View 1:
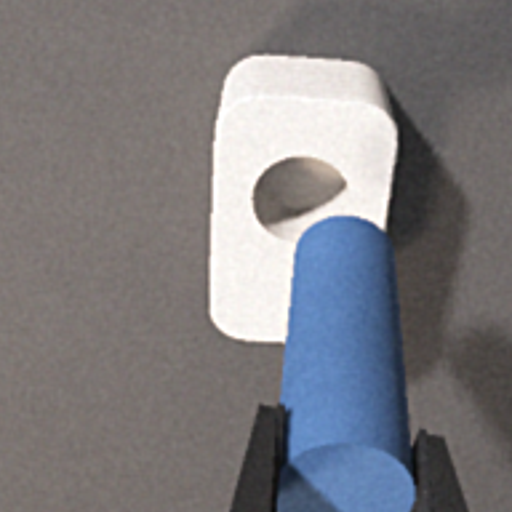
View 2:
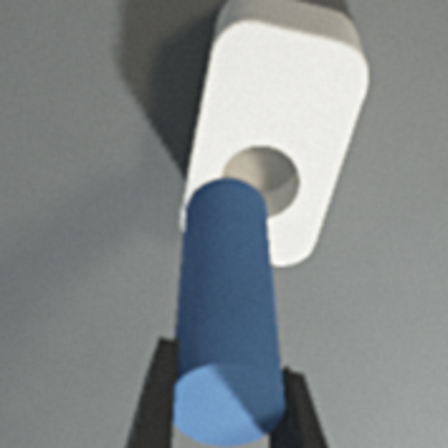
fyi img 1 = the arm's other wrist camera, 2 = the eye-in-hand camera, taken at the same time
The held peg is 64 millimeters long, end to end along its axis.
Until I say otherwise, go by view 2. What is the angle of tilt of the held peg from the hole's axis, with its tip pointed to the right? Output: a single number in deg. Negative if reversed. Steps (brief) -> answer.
Tip at x=226, y=215
50 mm back along its center line: x=226, y=352
If it were straight, that would be at x=213, y=347
The difference has a component of 13.6 px to the right
At about 5.35 px/mm, that's 13.6 / 5.35 = 2.5 mm
Its back end leans asin(2.5 / 50) = 3° that way, so its tip points to the left
Answer: -3
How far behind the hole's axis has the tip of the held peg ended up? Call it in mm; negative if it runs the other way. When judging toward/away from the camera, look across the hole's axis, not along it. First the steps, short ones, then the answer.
View 2: tip at x=226, y=215, hole at x=260, y=183
View 1: tip at x=344, y=259, hole at x=301, y=200
Let g be the gap along the axis, d the offset away from view 2's camera, and s the offset to the right in view 2
s ≈ -8.1 mm
In view 2 it looks 7.5 mm out along the axis: 0.44 g + 0.89 d + 0.04 s = 7.5
In view 1 it looks 11.7 mm out along the axis: 0.46 g - 0.88 d + 0.06 s = 11.7
Solving: g = 22.3 mm, d = -2.2 mm
Answer: -2.2
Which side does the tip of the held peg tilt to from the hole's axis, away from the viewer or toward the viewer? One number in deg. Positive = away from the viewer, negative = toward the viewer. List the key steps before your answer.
Tip at x=226, y=215
50 mm back along its center line: x=226, y=352
If it were straight, that would be at x=213, y=347
The difference has a component of 3.8 px away from the viewer
At about 4.16 px/mm, that's 3.8 / 4.16 = 0.9 mm
Its back end leans asin(0.9 / 50) = 1° that way, so its tip points toward the viewer
Answer: -1
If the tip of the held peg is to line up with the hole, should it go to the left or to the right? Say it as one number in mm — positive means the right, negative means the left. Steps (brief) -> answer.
Tip at x=226, y=215, hole at x=260, y=183
Gap along the axis ≈ 22.0 mm
Pushed straight in, it lands at x=230, y=173
Its miss has a component of 30.6 px to the left
Scale that way ≈ 3.79 px/mm
Offset = 30.6 / 3.79 = 8.1 mm
Answer: 8.1
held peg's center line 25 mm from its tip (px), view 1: x=344, y=332
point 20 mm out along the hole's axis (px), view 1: x=302, y=247
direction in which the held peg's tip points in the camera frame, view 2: [0.00, -0.66, 0.75]
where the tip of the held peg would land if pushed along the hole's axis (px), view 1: x=339, y=206
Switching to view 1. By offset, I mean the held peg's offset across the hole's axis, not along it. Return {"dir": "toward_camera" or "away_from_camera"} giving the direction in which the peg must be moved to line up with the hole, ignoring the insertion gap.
{"dir": "toward_camera"}
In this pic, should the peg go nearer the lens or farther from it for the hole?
Nearer
